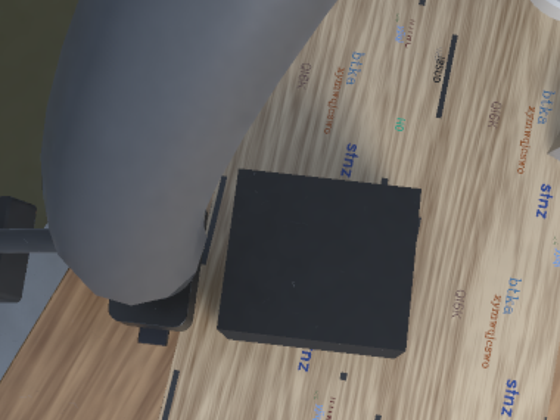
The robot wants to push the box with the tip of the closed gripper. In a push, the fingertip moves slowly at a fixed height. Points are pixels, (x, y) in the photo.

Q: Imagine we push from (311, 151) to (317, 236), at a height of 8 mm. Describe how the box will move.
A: It slides along with almost no turn.

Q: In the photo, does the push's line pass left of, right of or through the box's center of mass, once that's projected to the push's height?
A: Through it

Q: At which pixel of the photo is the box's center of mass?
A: (319, 268)

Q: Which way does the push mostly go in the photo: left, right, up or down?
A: down
